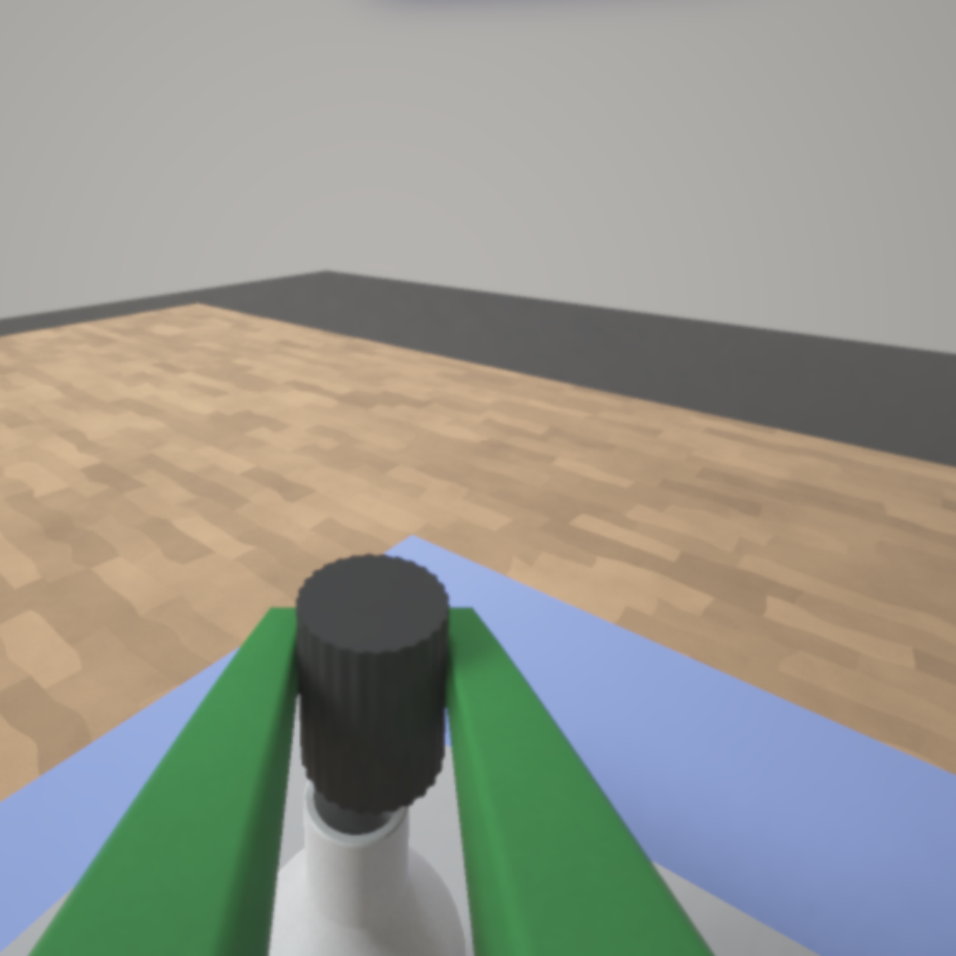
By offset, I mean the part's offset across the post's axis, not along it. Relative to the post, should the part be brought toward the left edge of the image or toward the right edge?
It should be brought toward the left edge.

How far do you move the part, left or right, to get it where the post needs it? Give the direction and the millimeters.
2.4 mm left
